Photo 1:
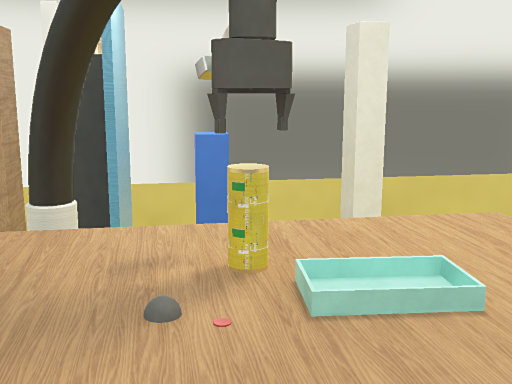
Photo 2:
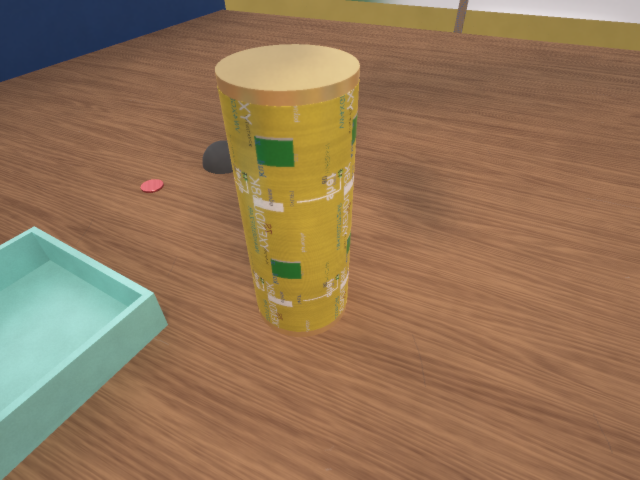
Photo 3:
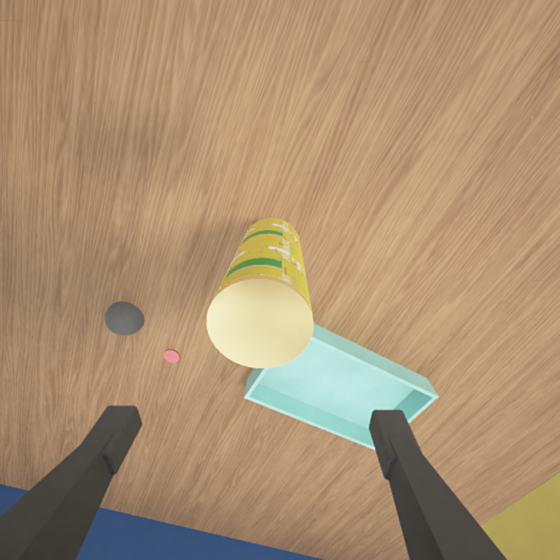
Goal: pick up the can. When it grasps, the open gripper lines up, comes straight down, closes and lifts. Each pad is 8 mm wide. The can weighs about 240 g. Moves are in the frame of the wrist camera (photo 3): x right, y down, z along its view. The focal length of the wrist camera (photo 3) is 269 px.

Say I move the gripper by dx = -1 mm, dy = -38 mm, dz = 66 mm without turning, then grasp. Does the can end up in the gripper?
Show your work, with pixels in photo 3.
Open fingertips: (196, 298) and (331, 299)
Their height above the table: 103 mm
Way in: clear.
The fingers overlap it by 31 mm from their tips.
Width at the pads: 52 mm
Once gripped, the pads press on it head-on.
Weight: about 240 g
Center of mass: (267, 273), 2 mm horizontally from the middle of where it's gripped
The pads can hold that.
Answer: Yes

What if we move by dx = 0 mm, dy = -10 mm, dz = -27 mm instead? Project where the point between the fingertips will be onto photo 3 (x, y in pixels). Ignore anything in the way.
(244, 431)

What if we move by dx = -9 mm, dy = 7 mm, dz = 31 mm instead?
(241, 397)
